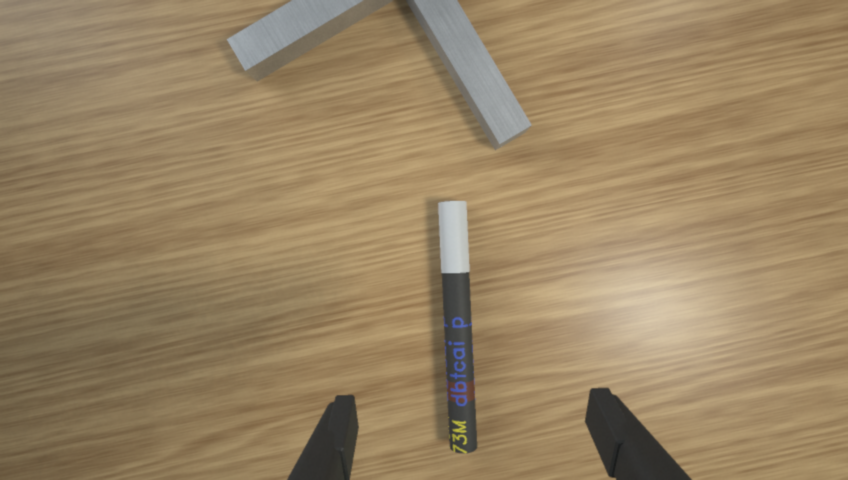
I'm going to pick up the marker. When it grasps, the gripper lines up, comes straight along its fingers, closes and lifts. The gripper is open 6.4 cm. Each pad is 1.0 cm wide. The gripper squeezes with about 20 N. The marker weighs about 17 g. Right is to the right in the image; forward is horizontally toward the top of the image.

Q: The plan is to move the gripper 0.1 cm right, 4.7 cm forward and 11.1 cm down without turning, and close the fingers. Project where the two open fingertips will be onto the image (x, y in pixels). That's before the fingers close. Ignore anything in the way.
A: [395, 243] and [512, 239]

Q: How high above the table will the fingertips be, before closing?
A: 2.0 cm

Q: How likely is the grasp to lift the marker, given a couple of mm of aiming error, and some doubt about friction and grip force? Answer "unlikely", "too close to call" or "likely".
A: unlikely

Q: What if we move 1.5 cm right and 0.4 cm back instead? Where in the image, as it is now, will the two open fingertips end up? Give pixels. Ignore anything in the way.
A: [411, 426] and [642, 420]

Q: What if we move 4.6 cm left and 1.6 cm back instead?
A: [195, 467] and [422, 461]
